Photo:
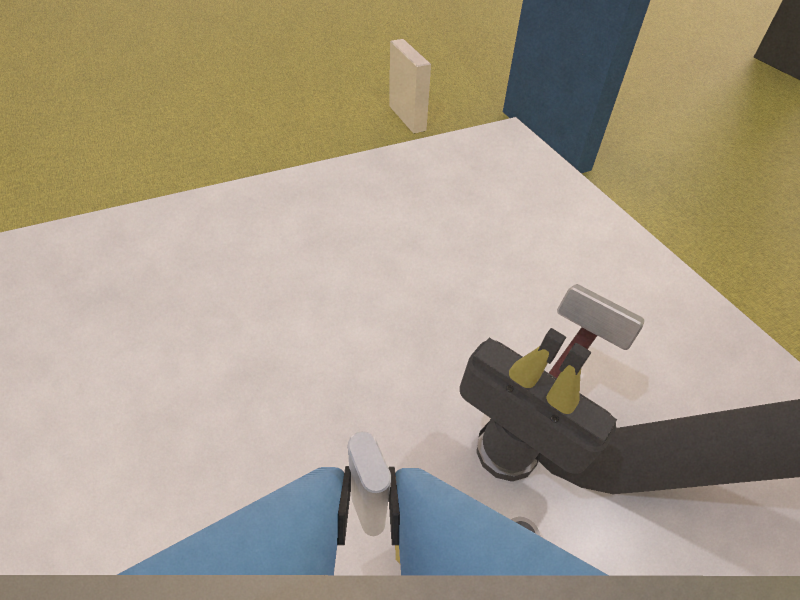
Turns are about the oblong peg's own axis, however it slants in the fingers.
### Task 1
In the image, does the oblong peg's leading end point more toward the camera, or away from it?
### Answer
Away
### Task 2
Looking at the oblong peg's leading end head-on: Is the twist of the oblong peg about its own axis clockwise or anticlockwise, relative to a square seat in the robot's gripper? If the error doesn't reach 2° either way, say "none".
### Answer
Clockwise
